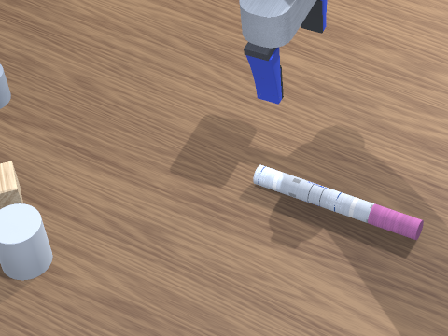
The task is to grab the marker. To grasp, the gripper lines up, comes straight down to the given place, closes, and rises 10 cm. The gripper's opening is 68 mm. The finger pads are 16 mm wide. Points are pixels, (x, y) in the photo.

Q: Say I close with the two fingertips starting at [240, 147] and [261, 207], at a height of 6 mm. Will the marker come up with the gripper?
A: No
